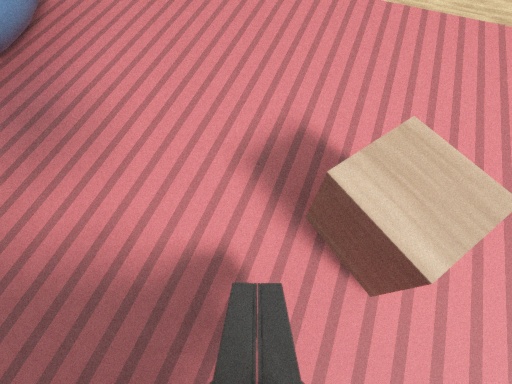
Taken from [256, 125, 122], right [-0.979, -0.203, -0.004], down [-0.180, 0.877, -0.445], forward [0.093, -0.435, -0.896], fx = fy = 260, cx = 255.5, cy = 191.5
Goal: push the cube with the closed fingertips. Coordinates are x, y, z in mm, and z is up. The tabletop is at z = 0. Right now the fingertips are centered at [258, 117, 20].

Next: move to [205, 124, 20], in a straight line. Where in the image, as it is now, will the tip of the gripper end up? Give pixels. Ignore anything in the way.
[407, 350]

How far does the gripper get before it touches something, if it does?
All the way
